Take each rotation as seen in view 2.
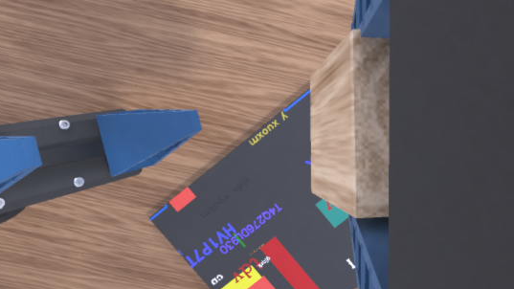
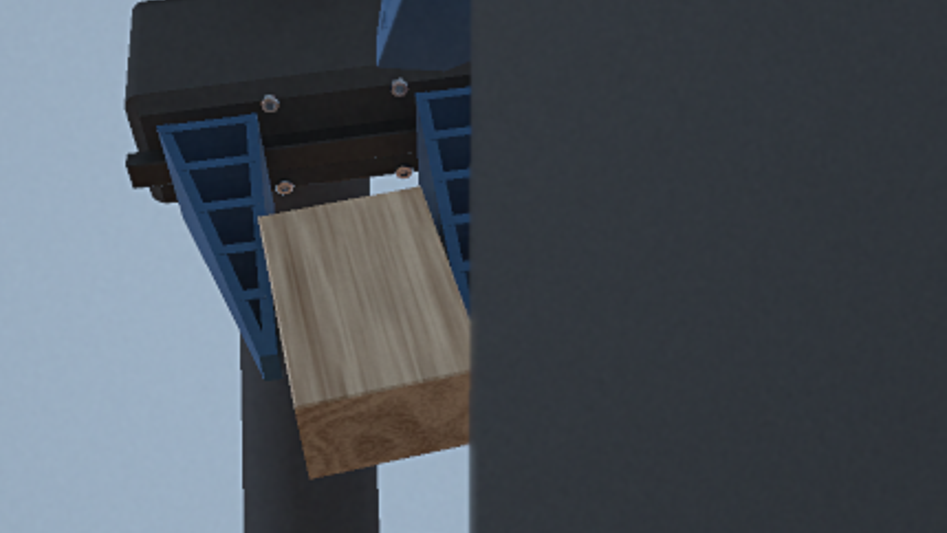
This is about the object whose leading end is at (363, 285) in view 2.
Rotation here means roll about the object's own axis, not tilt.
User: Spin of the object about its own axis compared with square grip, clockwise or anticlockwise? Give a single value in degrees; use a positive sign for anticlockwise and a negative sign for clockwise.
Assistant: 5
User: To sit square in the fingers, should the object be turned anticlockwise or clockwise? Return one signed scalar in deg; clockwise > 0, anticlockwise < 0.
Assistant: 5
